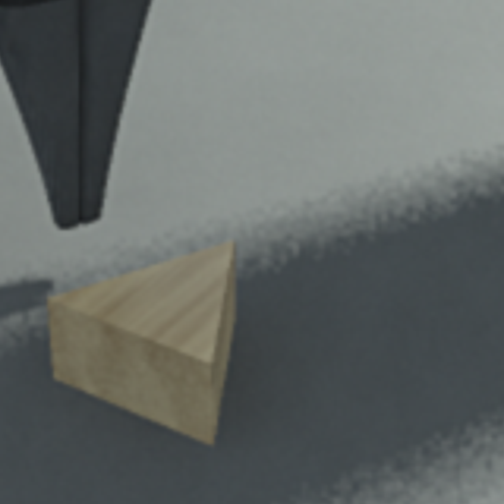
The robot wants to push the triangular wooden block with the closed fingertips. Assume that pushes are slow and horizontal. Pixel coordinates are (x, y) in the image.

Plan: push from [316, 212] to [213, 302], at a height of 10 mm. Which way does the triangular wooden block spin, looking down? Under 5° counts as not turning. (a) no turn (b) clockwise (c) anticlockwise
a
